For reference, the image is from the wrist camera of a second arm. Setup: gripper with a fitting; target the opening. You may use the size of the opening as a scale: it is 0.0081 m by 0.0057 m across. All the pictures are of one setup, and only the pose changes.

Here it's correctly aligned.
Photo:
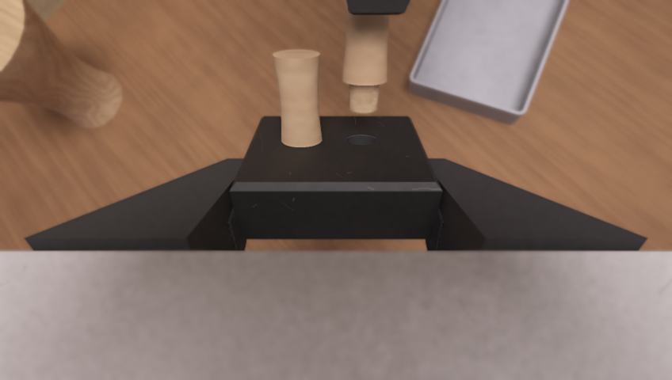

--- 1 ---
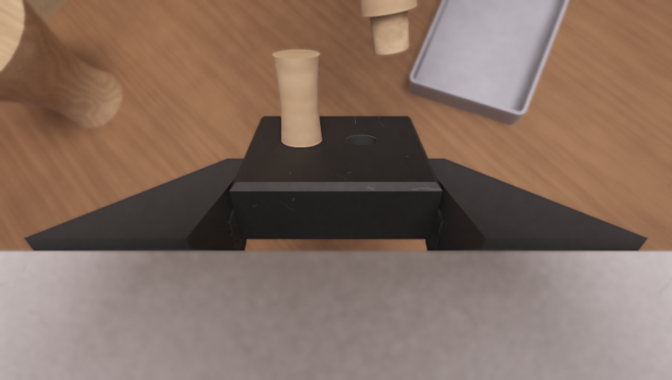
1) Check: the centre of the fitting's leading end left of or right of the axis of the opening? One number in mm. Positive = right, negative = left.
+5.5

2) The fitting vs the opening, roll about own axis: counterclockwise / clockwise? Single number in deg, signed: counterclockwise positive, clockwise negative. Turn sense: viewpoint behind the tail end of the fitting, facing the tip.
+2
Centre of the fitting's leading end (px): x=391, y=50
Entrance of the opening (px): x=361, y=139
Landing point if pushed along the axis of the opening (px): x=381, y=155

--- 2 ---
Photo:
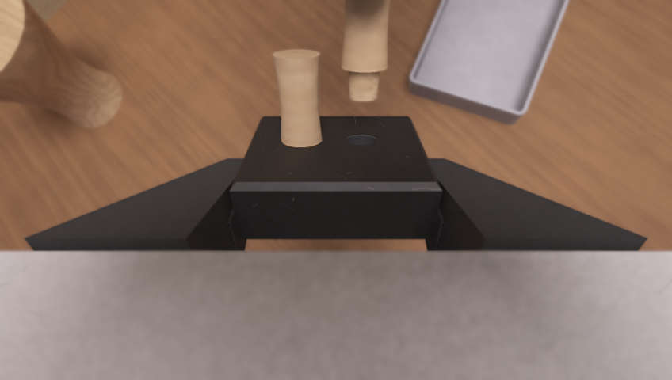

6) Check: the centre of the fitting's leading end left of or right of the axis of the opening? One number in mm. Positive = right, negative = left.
-0.2

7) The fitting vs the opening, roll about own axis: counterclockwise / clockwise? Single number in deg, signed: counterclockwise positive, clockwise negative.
0
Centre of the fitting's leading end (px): x=362, y=97
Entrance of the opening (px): x=361, y=139
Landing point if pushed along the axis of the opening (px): x=360, y=139

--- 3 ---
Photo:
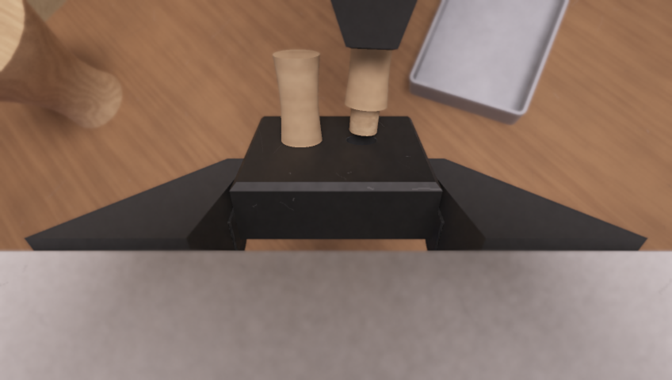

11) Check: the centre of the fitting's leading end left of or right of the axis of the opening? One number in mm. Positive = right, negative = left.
+0.2

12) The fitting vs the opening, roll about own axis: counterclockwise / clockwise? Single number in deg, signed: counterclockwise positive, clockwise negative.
-10
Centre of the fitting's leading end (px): x=362, y=131
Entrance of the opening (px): x=361, y=139
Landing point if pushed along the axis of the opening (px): x=362, y=139

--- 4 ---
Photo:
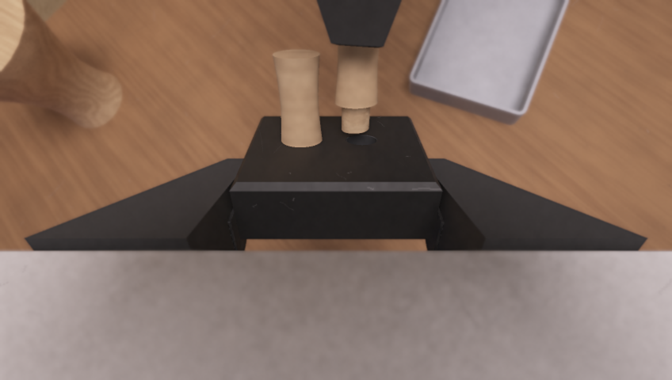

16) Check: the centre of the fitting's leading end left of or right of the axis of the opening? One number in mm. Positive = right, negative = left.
-1.8

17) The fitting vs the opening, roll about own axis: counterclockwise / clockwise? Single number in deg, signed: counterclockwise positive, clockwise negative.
+12
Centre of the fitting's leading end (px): x=355, y=129
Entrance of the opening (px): x=361, y=139
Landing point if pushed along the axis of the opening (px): x=354, y=139

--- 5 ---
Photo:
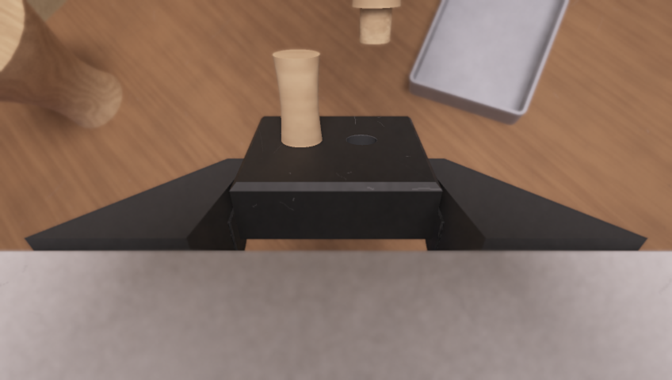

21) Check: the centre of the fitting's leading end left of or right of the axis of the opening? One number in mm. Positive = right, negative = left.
+1.9

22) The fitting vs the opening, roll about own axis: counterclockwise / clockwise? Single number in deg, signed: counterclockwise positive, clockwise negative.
+6
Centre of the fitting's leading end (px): x=374, y=42
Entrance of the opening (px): x=361, y=139
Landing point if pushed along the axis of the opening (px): x=368, y=134

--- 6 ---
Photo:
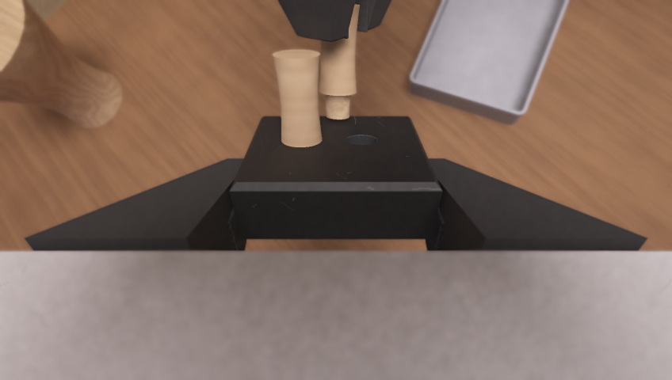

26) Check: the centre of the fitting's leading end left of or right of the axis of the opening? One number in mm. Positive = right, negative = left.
-6.9

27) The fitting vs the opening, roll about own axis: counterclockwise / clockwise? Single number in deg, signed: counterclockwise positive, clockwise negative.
-10
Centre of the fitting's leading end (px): x=337, y=116
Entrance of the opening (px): x=361, y=139
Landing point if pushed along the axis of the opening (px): x=337, y=118
